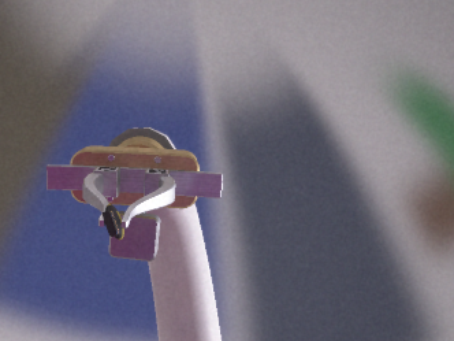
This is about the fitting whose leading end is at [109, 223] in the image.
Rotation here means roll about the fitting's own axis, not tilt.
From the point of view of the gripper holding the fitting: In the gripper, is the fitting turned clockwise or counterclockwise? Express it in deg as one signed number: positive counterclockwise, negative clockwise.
-22
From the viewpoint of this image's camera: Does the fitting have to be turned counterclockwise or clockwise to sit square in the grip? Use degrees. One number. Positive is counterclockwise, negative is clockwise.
-22
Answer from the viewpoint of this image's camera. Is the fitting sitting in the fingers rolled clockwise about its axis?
No
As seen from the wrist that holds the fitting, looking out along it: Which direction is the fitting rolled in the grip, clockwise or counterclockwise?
Clockwise
